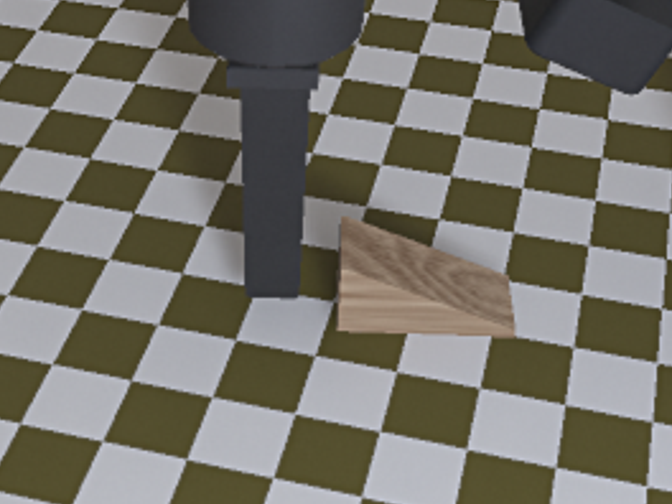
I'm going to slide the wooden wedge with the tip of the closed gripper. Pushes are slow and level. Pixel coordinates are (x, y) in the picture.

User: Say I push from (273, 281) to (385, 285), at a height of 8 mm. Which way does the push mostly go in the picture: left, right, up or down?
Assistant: right

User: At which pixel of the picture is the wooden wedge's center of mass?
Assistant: (403, 284)

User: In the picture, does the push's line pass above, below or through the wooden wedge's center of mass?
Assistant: Through it

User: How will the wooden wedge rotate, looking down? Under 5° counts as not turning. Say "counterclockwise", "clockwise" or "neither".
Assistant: neither
